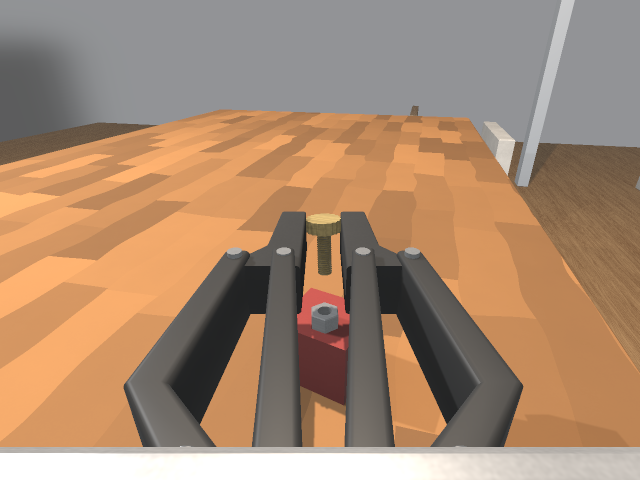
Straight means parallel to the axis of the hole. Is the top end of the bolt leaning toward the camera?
No
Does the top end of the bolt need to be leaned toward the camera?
Yes
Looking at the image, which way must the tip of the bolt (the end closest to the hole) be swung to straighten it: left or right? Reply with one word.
left
